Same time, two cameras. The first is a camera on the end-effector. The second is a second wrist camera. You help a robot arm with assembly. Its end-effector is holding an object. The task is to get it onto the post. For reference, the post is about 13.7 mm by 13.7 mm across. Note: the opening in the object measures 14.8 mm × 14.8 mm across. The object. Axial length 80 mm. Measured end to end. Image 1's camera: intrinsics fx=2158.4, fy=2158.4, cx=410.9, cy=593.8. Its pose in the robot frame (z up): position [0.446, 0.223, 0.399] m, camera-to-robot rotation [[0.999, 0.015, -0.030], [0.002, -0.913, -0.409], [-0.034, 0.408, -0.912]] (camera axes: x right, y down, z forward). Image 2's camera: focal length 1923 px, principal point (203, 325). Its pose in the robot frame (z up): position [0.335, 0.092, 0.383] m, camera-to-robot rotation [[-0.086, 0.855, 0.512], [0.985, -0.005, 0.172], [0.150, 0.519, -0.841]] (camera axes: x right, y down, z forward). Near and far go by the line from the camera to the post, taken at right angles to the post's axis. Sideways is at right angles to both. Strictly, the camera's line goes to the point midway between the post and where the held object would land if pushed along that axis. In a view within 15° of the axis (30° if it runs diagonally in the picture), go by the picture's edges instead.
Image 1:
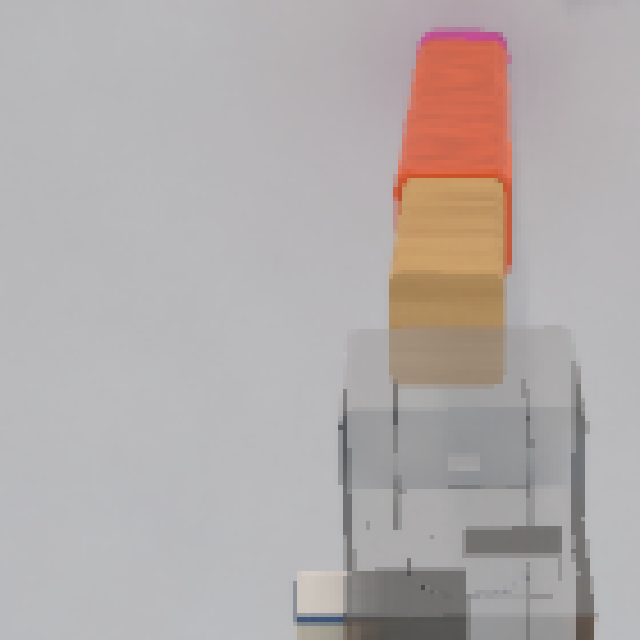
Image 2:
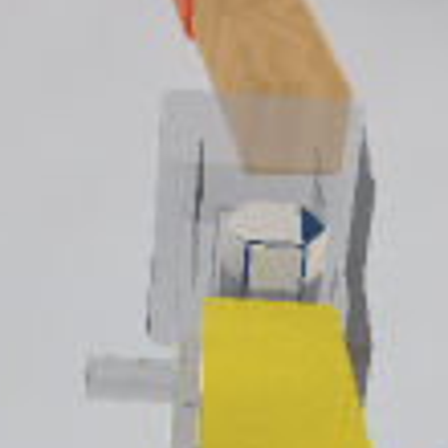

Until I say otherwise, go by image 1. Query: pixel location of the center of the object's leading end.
(460, 428)
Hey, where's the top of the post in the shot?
(446, 330)
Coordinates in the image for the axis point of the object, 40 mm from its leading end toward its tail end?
(467, 623)
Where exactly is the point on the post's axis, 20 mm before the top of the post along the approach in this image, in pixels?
(442, 385)
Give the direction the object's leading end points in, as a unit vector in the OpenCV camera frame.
[0.00, -0.54, 0.84]
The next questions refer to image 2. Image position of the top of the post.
(297, 129)
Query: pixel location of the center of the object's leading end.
(255, 184)
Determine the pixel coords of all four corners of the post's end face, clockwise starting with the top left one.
(251, 80), (353, 82), (341, 176), (241, 175)
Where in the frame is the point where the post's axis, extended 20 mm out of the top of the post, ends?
(327, 199)
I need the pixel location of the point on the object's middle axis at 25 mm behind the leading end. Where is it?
(259, 287)
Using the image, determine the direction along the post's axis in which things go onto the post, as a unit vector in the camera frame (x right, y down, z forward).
[-0.15, -0.52, 0.84]
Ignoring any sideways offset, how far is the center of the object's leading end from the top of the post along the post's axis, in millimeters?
12.4 mm
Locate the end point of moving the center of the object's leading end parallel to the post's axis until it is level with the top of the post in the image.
(239, 141)
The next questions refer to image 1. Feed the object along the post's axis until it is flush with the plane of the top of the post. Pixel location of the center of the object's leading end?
(461, 392)
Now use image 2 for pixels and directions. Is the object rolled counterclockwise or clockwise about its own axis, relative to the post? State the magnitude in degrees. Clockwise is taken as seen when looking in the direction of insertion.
Counterclockwise, 1.0°
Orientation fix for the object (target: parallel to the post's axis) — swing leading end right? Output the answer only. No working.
No
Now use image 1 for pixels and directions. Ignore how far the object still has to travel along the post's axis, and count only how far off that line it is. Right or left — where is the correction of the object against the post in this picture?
Left
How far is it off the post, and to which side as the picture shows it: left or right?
2.2 mm to the right
